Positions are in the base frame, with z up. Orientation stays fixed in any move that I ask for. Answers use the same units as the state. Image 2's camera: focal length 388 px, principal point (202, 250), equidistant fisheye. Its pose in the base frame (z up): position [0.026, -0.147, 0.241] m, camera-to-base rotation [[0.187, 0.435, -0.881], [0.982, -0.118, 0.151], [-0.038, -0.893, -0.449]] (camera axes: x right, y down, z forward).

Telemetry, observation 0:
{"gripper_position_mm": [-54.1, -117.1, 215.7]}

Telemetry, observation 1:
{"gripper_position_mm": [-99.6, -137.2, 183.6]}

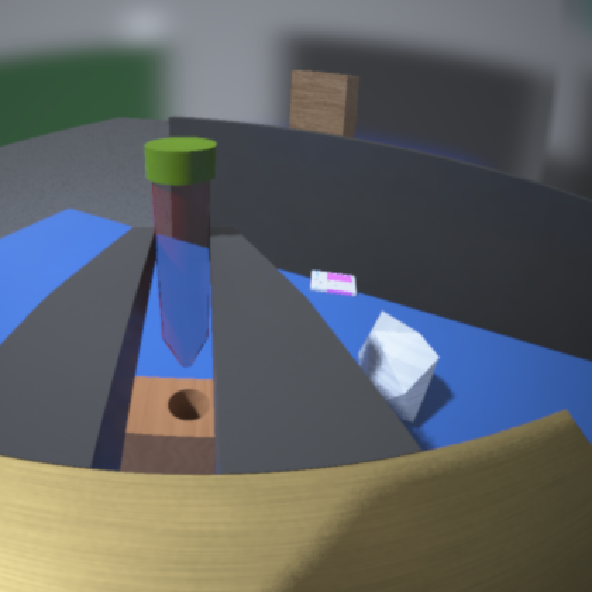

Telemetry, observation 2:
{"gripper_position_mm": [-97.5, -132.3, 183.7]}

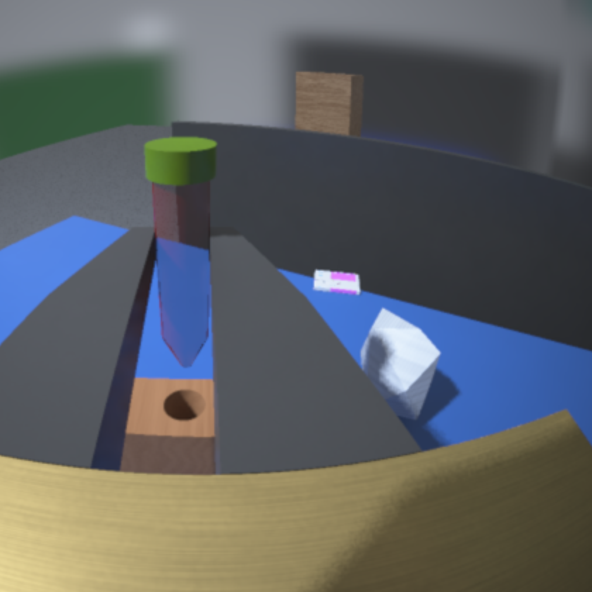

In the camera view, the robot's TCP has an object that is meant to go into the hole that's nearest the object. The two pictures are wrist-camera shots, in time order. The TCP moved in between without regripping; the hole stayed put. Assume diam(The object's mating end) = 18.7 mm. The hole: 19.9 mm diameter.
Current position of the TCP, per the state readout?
[-97.5, -132.3, 183.7]

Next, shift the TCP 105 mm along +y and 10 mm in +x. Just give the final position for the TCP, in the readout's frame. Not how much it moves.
[-87.5, -27.3, 183.7]
